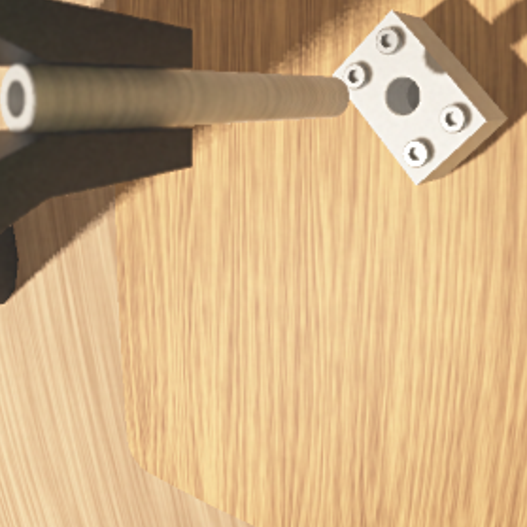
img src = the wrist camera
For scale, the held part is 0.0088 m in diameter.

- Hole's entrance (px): [402, 95]
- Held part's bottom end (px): [331, 96]
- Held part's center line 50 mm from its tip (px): [159, 97]
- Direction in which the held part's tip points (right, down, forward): [0.58, 0.00, 0.81]
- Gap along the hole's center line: 24.1 mm
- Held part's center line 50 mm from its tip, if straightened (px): [157, 96]
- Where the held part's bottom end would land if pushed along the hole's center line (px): [383, 97]
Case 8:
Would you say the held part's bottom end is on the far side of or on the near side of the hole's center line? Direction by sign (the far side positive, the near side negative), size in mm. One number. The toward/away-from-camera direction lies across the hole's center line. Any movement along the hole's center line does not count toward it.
5.2
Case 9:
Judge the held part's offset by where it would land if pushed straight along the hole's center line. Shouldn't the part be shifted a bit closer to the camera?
Yes
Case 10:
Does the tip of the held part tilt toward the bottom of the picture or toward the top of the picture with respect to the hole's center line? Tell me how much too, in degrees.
0°
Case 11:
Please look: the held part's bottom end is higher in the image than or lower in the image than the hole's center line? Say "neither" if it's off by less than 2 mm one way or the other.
neither
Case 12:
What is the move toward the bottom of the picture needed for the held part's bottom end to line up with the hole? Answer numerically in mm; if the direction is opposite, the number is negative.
-0.3
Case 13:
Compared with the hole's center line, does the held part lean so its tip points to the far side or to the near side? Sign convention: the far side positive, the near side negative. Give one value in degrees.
1
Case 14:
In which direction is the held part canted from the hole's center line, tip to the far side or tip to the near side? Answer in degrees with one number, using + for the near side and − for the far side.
-1
